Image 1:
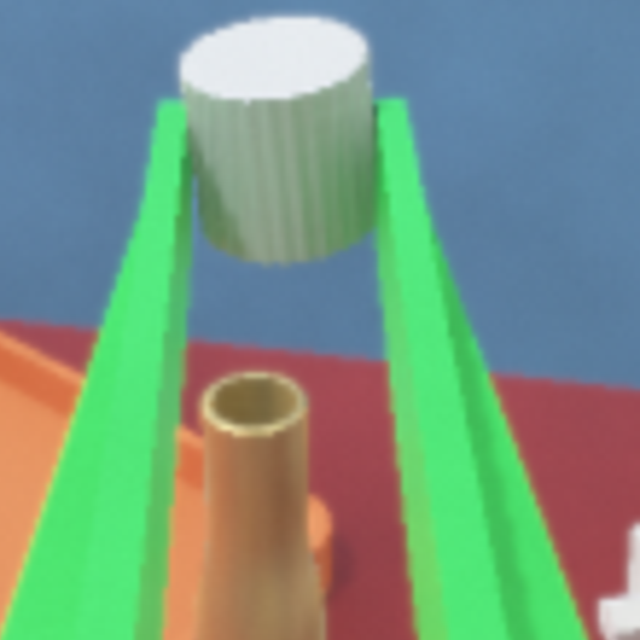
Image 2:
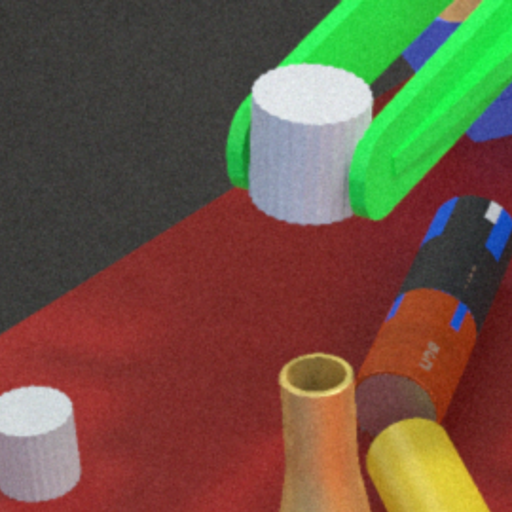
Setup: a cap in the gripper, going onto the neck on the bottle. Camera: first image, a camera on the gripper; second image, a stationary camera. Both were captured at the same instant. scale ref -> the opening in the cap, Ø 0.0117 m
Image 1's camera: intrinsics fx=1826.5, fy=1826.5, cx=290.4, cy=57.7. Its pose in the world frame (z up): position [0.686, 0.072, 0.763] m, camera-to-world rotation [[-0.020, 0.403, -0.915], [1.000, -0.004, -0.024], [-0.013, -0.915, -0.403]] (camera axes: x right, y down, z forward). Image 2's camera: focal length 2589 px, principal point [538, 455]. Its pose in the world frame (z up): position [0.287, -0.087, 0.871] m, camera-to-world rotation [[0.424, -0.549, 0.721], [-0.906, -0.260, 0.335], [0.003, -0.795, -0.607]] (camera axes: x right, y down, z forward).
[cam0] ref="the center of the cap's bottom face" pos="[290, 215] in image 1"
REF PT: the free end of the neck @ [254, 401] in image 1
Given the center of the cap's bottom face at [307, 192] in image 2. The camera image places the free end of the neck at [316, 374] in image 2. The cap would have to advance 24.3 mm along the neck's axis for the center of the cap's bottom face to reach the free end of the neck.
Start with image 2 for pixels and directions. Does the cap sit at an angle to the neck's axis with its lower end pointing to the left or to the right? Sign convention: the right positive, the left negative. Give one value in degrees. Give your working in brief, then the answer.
Lower end at [307, 192]
10 mm back along its center line: [310, 129]
If it were straight, that would be at [304, 128]
The difference has a component of 6.6 px to the right
At about 7.53 px/mm, that's 6.6 / 7.53 = 0.9 mm
Its tail end leans asin(0.9 / 10) = 5° that way, so its lower end points to the left
=> -5
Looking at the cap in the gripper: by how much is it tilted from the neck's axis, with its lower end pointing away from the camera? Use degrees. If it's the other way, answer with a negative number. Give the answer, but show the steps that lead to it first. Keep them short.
Lower end at [307, 192]
10 mm back along its center line: [310, 129]
If it were straight, that would be at [304, 128]
The difference has a component of 0.5 px nearer to the camera
At about 3.79 px/mm, that's 0.5 / 3.79 = 0.1 mm
Its tail end leans asin(0.1 / 10) = 1° that way, so its lower end points further from the camera
=> 1
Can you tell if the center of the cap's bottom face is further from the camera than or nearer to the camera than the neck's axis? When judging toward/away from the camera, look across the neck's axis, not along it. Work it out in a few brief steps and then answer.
Image 2: lower end at [307, 192], neck at [316, 374]
Image 1: lower end at [290, 215], neck at [254, 401]
Let g be the gap along the axis, d the offset away from image 2's camera, and s the offset to the right in image 2
s ≈ 0.3 mm
In image 2 it looks 24.6 mm out along the axis: 0.81 g + 0.58 d = 24.6
In image 1 it looks 15.8 mm out along the axis: 0.83 g - 0.5 d - 0.26 s = 15.8
Solving: g = 24.3 mm, d = 8.5 mm
=> Further
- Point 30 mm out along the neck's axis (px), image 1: [247, 120]
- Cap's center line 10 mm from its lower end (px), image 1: [279, 113]
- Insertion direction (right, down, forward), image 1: [0.01, 0.92, 0.40]
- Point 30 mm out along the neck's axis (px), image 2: [305, 188]
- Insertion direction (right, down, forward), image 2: [0.00, 0.79, 0.61]
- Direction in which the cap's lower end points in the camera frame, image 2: [-0.09, 0.79, 0.61]
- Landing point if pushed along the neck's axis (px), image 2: [316, 340]
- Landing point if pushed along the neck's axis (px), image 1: [294, 446]
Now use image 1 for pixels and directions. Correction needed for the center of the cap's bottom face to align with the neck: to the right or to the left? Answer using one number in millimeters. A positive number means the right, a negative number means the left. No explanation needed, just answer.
-3.7
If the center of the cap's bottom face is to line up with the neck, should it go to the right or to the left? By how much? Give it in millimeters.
3.7 mm left
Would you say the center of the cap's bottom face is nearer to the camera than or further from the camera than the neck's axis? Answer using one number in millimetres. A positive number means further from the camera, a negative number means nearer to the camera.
-7.4
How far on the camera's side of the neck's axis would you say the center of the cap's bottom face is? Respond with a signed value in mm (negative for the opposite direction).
7.4
